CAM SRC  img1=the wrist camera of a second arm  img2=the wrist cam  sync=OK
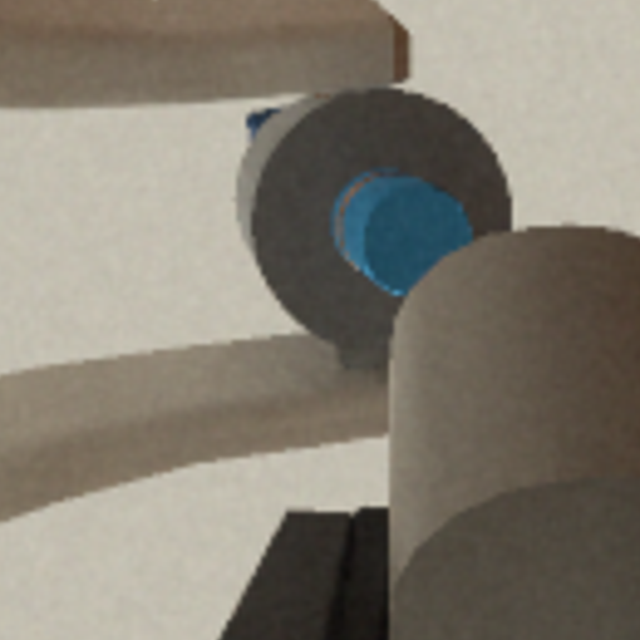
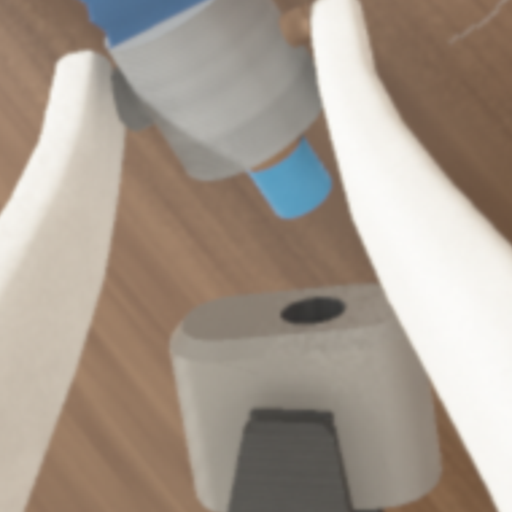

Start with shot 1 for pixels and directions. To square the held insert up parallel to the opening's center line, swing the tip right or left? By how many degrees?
left, 14 degrees
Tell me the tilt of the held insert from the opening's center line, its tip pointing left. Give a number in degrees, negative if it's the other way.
-14
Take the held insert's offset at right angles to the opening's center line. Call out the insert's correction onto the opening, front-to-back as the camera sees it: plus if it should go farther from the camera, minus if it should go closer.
+2.3 mm
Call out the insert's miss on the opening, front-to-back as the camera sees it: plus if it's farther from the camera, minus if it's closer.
-2.3 mm
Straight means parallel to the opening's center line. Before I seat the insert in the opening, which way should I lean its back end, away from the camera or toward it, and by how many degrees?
Toward the camera, by 21 degrees.
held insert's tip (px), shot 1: (417,241)
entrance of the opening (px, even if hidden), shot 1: (547,415)
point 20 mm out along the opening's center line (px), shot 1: (525,250)
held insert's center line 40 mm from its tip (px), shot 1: (324,187)
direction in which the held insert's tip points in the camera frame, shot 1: [0.31, -0.02, -0.95]
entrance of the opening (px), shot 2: (313,310)
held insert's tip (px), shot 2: (304,196)
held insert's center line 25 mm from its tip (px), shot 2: (197,36)
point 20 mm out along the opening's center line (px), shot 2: (290,167)
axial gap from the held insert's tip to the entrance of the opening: 18.3 mm
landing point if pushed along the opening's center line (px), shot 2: (325,333)
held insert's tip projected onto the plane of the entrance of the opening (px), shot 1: (419,392)
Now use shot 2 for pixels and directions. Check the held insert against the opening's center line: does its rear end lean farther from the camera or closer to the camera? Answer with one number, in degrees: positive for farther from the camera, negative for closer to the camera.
-11
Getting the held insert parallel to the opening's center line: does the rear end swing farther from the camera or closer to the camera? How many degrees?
farther, 11 degrees
